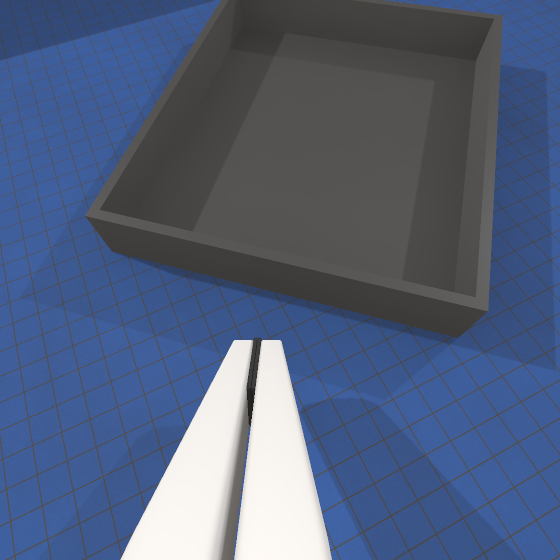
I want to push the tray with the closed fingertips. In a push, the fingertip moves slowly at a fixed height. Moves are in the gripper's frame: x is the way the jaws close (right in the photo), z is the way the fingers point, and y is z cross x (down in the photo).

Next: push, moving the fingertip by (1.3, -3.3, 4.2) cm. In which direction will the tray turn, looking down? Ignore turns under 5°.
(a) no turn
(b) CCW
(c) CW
a
